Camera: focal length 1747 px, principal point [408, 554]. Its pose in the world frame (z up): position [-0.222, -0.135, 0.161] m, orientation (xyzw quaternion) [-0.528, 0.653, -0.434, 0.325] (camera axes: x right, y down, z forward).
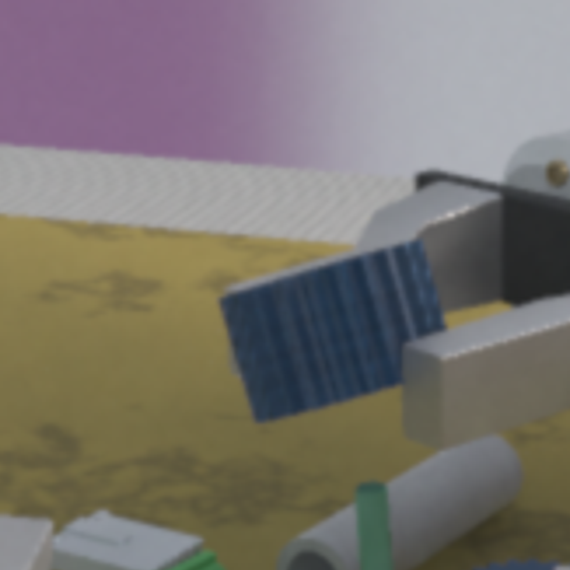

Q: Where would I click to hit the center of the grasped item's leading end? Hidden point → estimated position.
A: [356, 393]
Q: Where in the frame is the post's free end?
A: [371, 486]
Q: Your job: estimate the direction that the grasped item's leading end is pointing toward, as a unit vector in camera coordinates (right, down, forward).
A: [0.28, 0.95, 0.14]
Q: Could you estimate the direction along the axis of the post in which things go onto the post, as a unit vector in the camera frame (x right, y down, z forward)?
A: [0.05, 0.92, 0.39]
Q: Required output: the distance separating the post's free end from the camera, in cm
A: 27.0 cm
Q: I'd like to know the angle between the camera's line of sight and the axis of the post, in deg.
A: 69°
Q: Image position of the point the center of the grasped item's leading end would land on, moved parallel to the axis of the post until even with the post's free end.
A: [362, 485]
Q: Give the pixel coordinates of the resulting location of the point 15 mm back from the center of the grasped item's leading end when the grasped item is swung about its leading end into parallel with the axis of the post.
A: [349, 296]
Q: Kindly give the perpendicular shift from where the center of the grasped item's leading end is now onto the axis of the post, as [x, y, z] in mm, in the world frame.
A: [-1.1, -1.1, 0.1]
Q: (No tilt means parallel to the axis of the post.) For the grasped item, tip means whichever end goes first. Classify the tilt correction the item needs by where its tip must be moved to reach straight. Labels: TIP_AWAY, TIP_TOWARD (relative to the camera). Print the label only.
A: TIP_AWAY
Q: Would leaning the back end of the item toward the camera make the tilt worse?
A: No
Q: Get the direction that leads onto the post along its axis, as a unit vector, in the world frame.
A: [-0.04, -0.08, -1.00]
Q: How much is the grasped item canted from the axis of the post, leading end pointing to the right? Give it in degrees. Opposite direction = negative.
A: +13
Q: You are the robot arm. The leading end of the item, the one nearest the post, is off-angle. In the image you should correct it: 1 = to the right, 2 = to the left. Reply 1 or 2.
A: 2
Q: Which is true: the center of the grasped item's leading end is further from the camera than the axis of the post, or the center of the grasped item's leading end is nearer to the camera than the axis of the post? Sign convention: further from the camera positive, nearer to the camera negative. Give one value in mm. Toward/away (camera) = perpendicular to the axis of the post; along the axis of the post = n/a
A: +0.9
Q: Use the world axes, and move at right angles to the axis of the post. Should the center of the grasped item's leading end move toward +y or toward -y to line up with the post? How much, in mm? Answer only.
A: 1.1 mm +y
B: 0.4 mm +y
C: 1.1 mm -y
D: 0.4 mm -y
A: C
